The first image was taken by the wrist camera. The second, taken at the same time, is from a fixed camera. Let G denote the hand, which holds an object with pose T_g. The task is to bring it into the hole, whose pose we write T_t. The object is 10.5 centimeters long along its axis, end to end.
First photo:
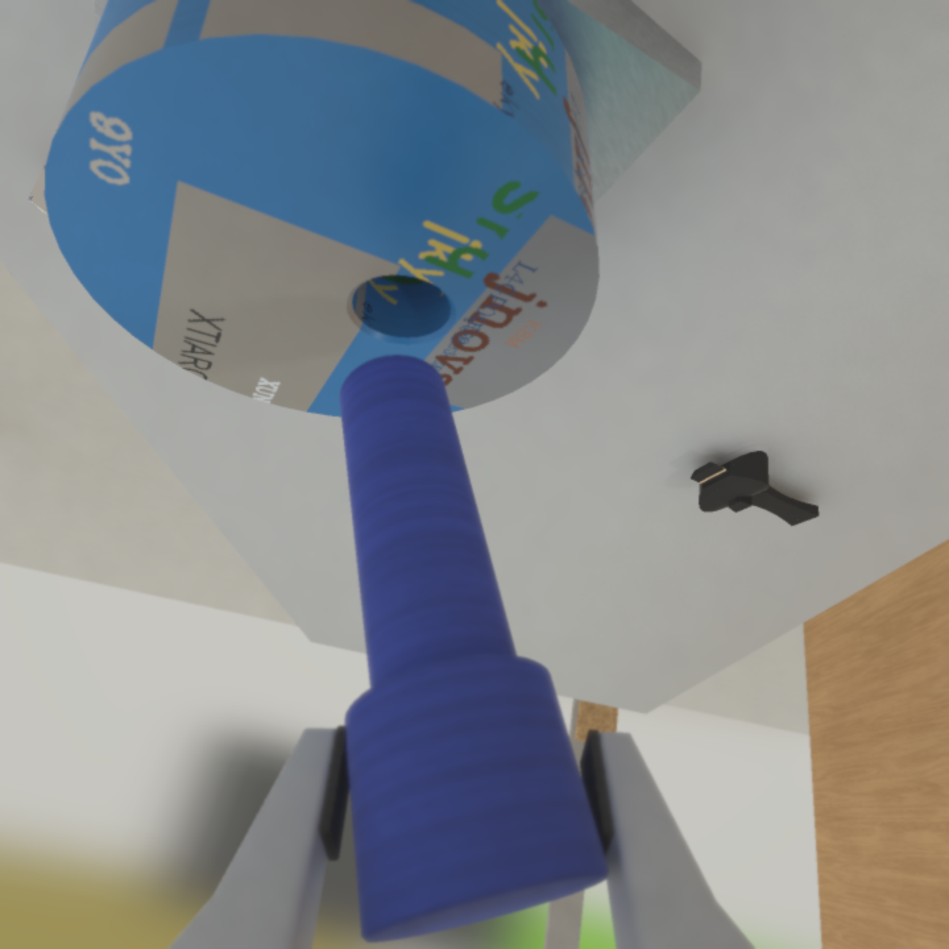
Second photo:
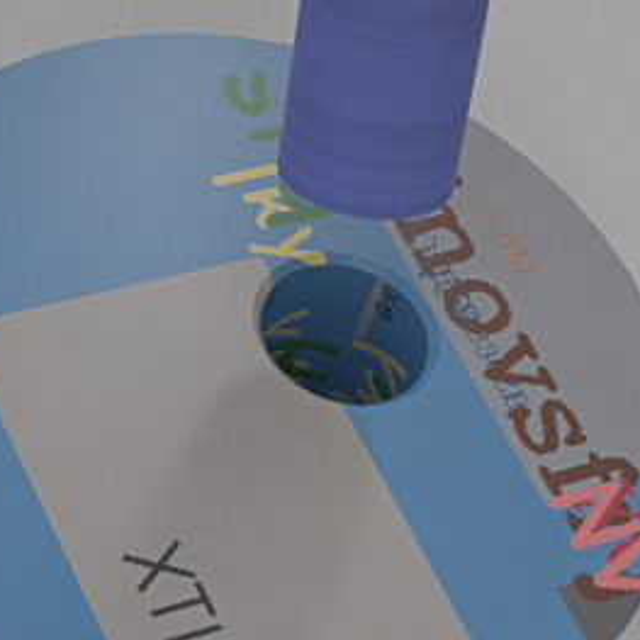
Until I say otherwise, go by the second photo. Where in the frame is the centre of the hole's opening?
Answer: [346, 328]

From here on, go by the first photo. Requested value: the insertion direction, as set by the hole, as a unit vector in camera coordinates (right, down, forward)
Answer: [0.01, -0.92, 0.40]

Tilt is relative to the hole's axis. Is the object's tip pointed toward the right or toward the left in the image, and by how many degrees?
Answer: Toward the left, 10.1°

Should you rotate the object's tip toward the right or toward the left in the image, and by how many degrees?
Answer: Toward the right, 10.1°

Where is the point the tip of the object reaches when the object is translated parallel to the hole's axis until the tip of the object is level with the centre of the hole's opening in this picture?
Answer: [400, 297]

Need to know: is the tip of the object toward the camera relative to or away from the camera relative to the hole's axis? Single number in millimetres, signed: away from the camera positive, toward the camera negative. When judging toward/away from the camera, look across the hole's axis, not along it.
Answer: -6.4

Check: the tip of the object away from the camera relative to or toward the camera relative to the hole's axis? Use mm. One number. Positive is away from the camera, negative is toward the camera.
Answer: -6.4

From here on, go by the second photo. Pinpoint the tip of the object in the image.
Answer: [365, 174]

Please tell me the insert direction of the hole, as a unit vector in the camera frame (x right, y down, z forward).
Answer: [-0.21, 0.52, 0.83]

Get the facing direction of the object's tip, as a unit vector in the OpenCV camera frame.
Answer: [-0.11, 0.78, 0.61]

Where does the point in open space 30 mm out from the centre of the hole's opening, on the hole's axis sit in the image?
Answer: [399, 201]

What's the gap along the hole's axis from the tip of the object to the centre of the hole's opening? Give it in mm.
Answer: 30.2 mm

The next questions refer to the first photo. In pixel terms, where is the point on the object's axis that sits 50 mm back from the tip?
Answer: [425, 570]

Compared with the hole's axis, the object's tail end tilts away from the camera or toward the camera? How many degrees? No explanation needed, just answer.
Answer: Toward, 17.7°

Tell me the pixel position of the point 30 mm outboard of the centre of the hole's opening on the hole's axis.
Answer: [394, 408]

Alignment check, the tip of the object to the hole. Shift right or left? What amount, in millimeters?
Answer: Right, 0.6 mm

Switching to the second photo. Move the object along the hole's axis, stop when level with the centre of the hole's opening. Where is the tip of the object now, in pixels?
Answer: [315, 303]

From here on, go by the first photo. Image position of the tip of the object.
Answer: [393, 396]

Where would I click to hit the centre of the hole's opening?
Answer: [401, 312]
